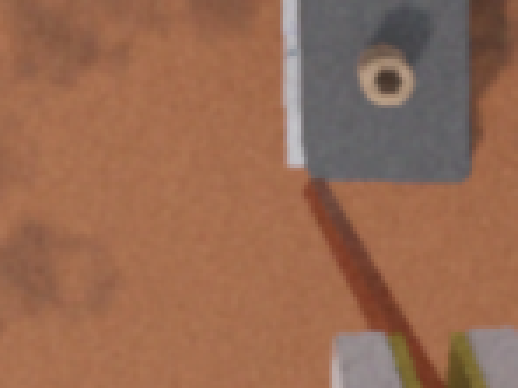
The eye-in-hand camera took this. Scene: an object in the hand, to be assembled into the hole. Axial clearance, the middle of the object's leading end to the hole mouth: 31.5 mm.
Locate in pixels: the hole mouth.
(388, 81)
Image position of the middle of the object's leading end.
(317, 191)
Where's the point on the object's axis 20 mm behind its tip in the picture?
(358, 268)
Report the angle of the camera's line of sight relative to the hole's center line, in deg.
22
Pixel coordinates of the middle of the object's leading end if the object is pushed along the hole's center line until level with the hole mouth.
(300, 93)
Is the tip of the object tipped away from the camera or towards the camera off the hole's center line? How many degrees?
4° away
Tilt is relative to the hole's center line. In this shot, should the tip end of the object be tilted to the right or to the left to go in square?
It should be tilted to the right.
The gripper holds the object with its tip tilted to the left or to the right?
The tip is tilted to the left.
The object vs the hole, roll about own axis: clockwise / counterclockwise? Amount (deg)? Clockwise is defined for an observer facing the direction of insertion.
Can't tell exactly from this view: somewhere between 23° clockwise and 11° counterclockwise. A closer look or another angle would help.
